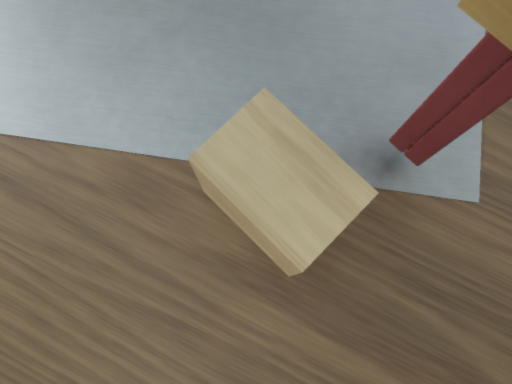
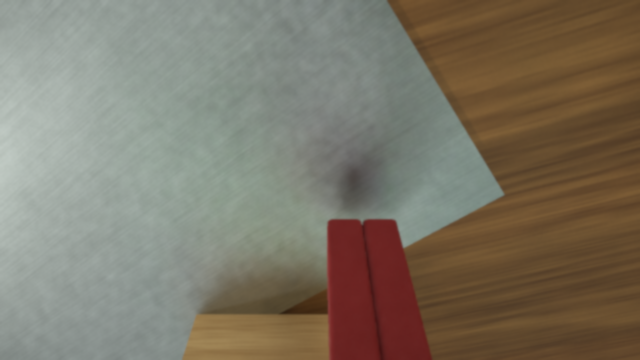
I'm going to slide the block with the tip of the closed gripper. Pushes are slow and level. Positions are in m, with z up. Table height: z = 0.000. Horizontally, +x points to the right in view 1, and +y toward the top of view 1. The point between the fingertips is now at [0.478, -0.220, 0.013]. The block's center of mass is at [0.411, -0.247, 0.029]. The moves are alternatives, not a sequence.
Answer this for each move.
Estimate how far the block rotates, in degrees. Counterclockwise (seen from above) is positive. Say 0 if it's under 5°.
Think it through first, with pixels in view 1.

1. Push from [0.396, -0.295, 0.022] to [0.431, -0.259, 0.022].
Center of mass: [277, 192]
Path: [242, 303] to [322, 221]
Looking along the push, its line passes 0.023 m right of the center of mass.
Pushing on the right turns it counterclockwise.
Answer: 43

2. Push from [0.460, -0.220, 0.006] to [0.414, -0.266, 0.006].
Center of mass: [277, 192]
Path: [371, 148] to [280, 240]
Looking along the push, its line passes 0.015 m left of the center of mass.
Pushing on the left turns it clockwise.
Answer: -42

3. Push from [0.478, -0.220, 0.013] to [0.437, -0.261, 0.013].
Center of mass: [277, 192]
Path: [412, 143] to [331, 227]
Looking along the push, its line passes 0.028 m left of the center of mass.
Pushing on the left turns it clockwise.
Answer: -24
